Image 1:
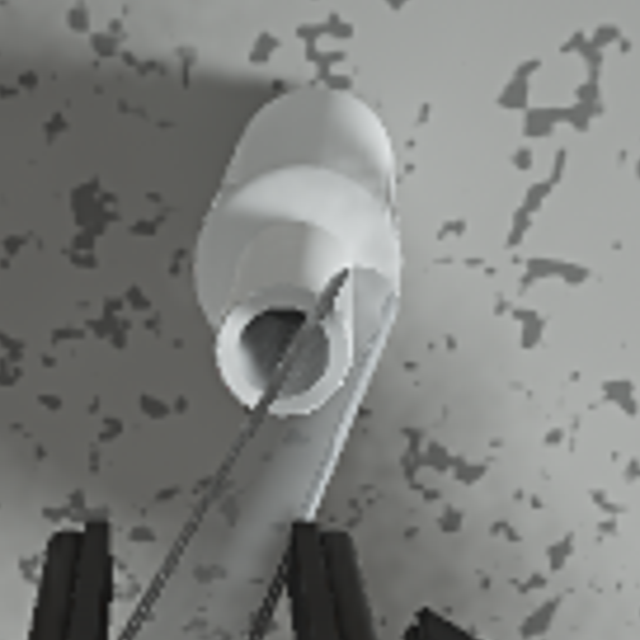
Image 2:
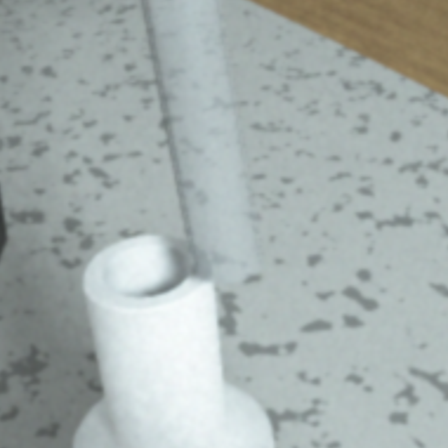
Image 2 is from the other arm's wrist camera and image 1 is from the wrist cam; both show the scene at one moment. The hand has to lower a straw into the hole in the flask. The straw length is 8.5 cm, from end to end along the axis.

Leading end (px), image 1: [358, 304]
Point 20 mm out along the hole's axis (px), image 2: [130, 147]
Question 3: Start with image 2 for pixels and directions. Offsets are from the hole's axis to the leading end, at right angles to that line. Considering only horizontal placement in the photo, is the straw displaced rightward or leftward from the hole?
It's displaced rightward.
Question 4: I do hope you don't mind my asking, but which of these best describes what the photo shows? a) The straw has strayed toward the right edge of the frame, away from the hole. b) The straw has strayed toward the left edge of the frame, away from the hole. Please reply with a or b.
a
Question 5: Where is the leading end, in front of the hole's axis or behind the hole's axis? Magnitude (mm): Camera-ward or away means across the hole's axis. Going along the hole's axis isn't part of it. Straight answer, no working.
5.5 mm in front
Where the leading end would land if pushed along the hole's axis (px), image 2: [230, 284]
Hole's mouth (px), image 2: [146, 270]
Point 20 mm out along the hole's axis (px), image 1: [272, 415]
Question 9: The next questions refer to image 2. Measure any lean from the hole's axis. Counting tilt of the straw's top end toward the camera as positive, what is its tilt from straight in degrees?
-8°
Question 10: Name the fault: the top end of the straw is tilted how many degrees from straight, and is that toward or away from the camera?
8 degrees away from the camera
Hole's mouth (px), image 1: [282, 353]
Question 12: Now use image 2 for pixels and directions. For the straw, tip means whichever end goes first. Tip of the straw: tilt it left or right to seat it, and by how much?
Left by 5°
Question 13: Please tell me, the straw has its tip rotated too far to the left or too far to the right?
Too far to the right.
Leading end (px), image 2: [228, 265]
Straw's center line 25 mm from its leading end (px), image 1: [320, 381]
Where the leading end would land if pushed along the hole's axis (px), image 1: [359, 296]
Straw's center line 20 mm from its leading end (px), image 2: [204, 129]
